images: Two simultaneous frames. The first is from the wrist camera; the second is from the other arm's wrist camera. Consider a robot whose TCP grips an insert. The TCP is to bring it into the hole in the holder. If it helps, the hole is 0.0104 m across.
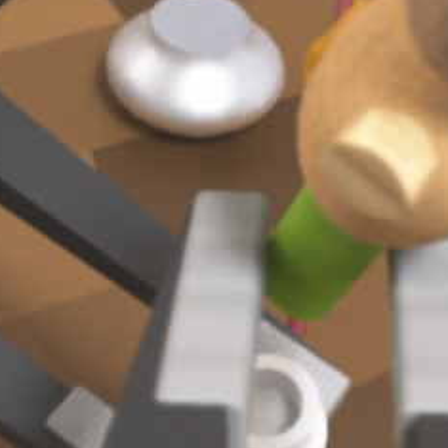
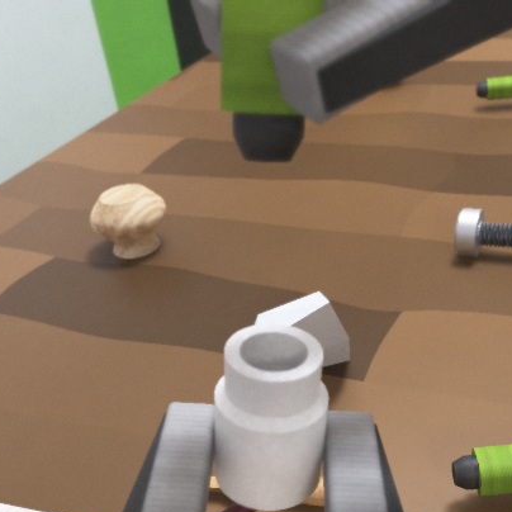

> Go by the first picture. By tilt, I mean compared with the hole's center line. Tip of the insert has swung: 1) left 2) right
1

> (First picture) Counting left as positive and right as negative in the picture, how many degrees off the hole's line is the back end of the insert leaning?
-14°

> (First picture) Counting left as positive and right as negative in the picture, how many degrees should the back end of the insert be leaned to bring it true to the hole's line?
14°

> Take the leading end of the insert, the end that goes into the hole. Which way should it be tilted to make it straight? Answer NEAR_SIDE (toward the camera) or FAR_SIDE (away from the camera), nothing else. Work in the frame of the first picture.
NEAR_SIDE

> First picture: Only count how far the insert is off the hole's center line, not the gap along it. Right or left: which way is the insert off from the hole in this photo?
It's off to the right.

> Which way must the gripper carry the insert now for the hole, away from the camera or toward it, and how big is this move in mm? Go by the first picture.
Toward the camera, 1.1 mm.

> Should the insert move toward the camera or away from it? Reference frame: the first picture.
toward
